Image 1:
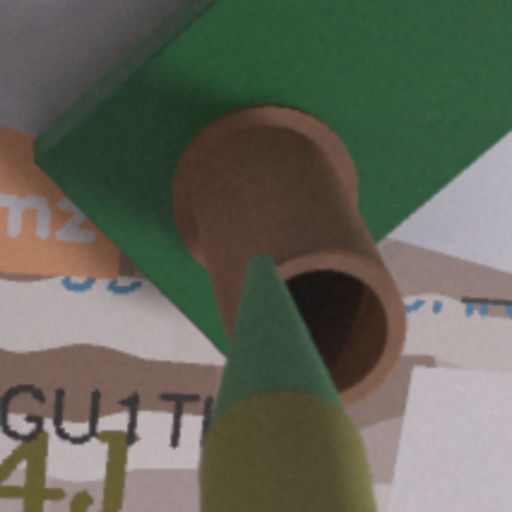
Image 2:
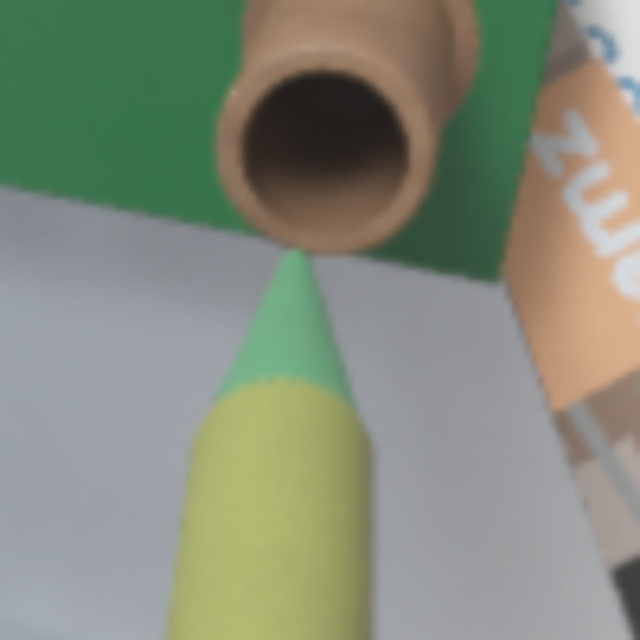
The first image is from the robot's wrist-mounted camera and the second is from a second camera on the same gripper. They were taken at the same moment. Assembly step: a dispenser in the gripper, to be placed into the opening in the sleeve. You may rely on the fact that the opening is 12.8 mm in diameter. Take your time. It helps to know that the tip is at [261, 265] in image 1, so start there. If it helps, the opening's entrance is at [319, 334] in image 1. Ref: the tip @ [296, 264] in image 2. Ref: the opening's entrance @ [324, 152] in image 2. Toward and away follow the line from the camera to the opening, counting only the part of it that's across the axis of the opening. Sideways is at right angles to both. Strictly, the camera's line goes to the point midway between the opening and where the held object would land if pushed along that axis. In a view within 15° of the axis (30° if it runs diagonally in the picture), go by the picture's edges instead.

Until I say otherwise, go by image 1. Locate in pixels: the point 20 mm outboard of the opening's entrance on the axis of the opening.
[357, 432]

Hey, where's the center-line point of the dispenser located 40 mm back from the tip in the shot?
[284, 483]

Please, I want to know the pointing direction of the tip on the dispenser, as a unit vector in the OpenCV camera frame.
[-0.02, -0.49, 0.87]

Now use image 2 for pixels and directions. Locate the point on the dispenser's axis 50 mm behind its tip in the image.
[276, 550]

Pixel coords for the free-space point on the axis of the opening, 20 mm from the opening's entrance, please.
[301, 226]

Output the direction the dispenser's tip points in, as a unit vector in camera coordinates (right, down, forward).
[0.00, -0.37, 0.93]

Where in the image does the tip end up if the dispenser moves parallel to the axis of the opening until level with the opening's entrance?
[296, 263]

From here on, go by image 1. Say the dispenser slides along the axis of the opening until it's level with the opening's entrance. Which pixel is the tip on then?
[260, 264]

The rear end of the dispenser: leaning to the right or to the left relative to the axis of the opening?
Left

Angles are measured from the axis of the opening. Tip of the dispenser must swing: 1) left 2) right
1

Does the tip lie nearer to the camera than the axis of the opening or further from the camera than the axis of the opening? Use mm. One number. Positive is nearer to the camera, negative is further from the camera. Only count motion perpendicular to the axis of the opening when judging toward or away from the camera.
9

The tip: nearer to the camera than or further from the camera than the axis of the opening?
Nearer

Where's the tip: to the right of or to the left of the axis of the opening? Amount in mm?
Left, 3 mm
